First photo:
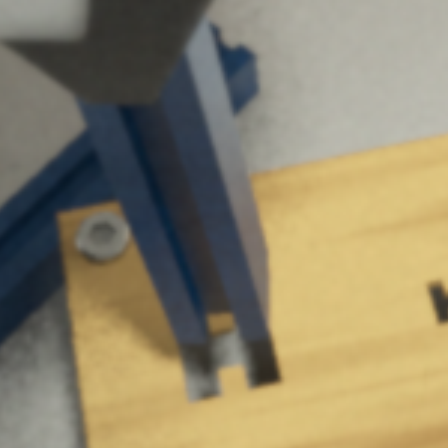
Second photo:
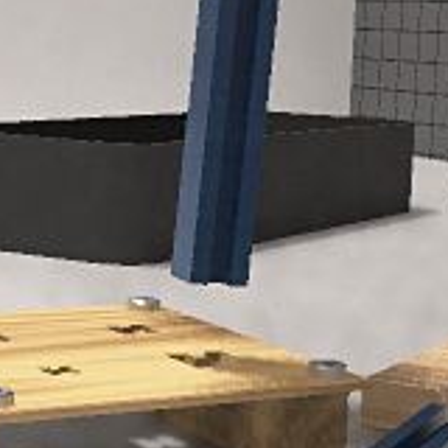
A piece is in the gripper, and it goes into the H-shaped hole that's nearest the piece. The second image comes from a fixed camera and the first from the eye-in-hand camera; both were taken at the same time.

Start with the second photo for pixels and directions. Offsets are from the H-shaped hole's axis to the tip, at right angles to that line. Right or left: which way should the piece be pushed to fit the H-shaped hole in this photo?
It should be pushed to the right.
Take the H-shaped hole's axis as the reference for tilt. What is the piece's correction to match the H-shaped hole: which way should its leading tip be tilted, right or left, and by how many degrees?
Right, 4 degrees
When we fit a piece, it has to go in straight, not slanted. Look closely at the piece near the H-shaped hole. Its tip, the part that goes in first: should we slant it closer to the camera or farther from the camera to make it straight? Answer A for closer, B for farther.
B
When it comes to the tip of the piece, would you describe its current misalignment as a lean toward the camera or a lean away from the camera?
Toward
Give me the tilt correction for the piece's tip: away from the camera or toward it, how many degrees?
Away from the camera, 2°
